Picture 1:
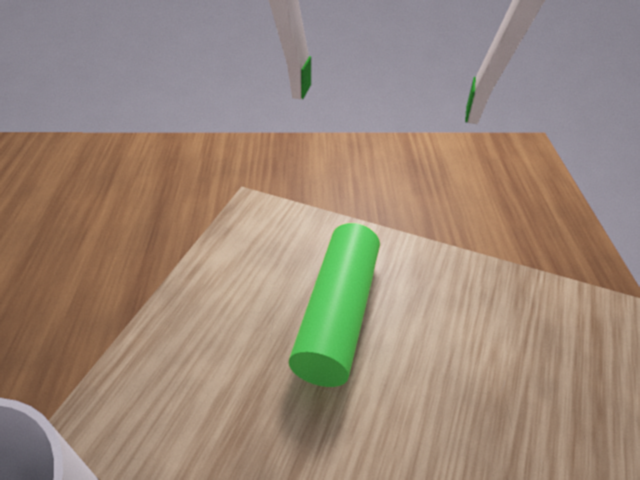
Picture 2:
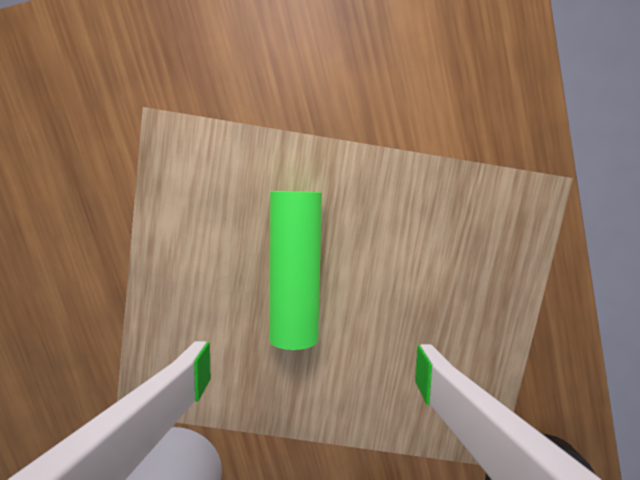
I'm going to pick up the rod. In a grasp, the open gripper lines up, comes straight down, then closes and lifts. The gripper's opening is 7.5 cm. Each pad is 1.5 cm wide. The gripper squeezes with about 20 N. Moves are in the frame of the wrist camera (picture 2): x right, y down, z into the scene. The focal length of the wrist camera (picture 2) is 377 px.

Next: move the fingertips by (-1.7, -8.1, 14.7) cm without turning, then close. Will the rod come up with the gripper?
Yes

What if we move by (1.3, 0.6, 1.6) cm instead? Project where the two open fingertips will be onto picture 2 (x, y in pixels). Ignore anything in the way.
(254, 362) and (437, 364)

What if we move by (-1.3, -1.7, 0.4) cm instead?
(180, 312) and (379, 315)
